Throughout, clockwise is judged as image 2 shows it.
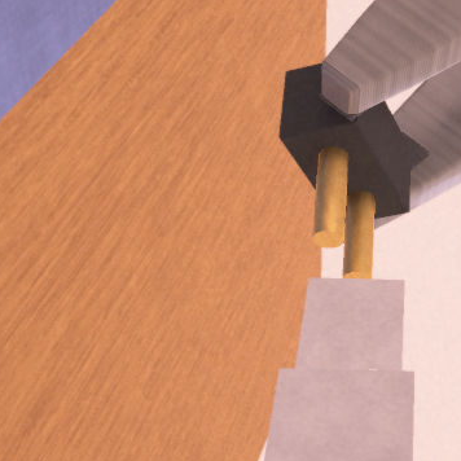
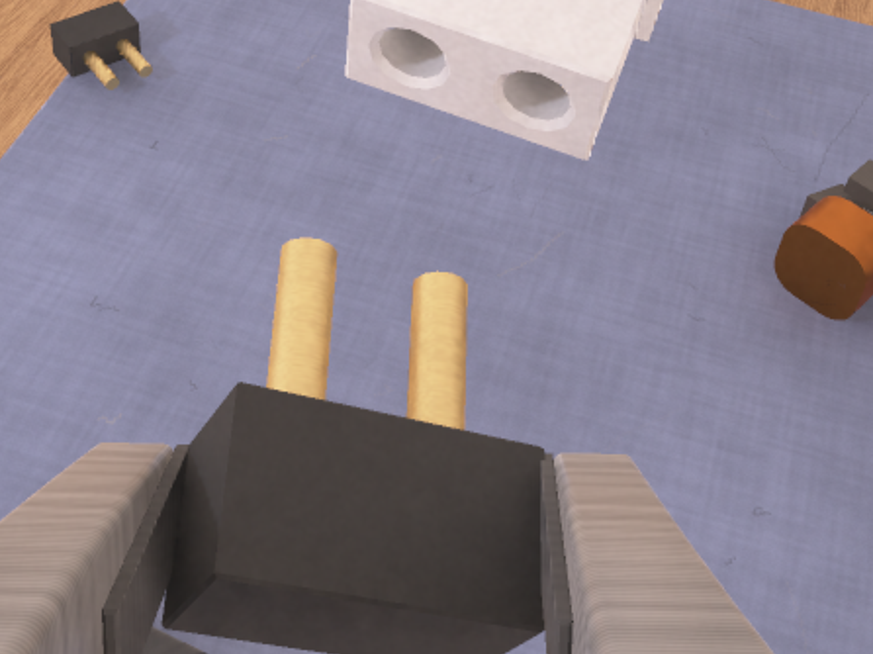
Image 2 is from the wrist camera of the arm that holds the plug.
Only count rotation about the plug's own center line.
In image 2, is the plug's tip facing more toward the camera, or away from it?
Away
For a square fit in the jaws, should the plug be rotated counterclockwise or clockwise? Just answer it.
Counterclockwise
